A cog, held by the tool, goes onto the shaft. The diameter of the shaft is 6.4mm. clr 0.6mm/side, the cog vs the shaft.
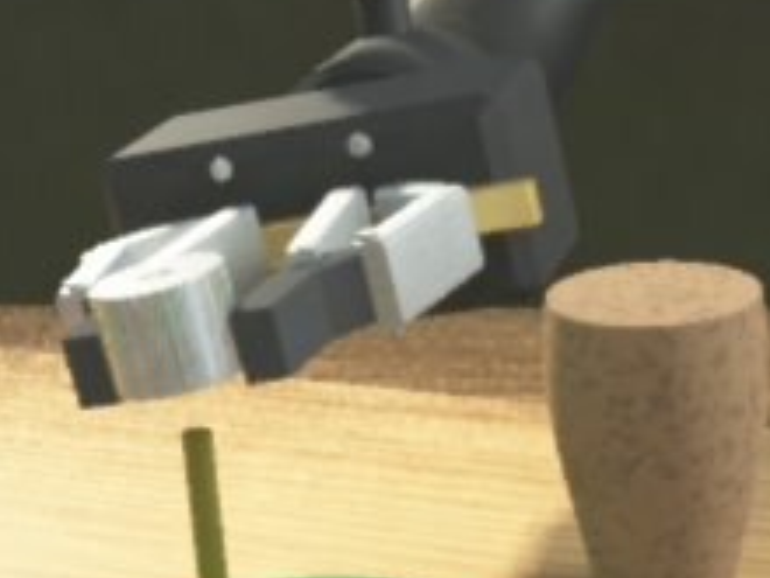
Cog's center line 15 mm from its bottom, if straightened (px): (176, 305)
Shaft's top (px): (196, 431)
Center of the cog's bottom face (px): (184, 377)
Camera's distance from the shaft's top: 49.0 cm
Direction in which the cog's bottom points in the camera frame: [0.21, 0.93, 0.30]
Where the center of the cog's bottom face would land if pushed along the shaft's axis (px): (190, 433)
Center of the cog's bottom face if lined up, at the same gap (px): (190, 376)
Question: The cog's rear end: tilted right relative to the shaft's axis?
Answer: No
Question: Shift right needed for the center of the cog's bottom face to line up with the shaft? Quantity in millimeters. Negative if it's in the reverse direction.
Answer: 1.2
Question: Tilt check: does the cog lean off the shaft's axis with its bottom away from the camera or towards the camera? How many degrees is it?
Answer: 3.6 deg towards
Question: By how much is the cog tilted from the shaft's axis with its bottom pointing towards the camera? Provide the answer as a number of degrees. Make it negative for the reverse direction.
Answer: 3.6
